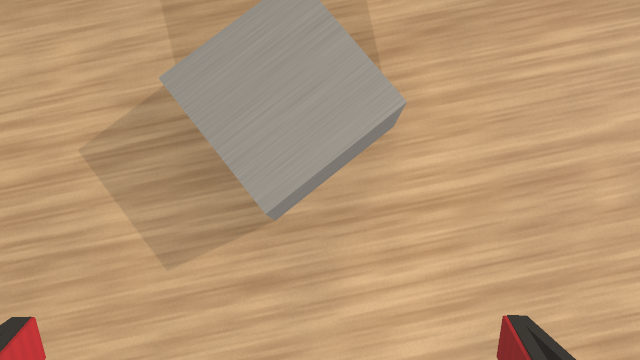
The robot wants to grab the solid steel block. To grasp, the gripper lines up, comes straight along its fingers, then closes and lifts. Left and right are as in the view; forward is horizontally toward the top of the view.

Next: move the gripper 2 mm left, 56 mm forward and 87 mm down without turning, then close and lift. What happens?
It slips out as the fingers close.

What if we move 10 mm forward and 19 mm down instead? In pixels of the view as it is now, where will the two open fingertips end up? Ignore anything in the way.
[95, 275] and [465, 274]

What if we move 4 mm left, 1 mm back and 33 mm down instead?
[101, 318] and [435, 316]

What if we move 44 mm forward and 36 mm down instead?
[133, 143] and [441, 141]

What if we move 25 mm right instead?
[177, 337] and [638, 336]

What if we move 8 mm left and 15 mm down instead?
[46, 325] and [437, 324]

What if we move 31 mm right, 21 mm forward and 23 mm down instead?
[238, 227] and [594, 226]
